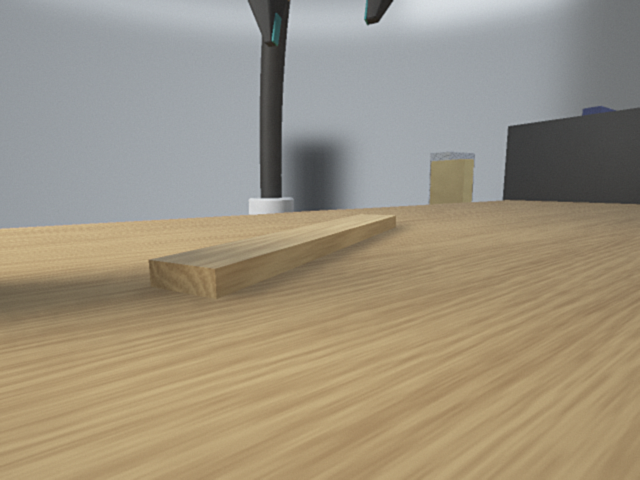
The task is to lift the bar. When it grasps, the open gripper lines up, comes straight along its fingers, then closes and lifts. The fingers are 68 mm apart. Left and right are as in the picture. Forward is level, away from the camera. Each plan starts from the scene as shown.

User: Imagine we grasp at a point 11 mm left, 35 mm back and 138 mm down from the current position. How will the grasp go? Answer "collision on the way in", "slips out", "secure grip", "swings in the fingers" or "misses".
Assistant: secure grip

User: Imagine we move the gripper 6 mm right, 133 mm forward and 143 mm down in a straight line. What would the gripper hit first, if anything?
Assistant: The bar

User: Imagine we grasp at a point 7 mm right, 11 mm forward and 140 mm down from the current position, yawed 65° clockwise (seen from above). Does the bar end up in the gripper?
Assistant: No

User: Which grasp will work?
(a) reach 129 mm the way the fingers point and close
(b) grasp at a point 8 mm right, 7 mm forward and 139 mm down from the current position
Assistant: (b)

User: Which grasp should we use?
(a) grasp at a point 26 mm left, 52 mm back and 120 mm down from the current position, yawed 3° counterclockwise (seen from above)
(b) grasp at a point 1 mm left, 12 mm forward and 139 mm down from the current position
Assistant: (b)

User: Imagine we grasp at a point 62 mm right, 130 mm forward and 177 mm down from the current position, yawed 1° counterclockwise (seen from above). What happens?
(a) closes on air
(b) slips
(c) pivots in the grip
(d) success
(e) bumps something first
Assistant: e
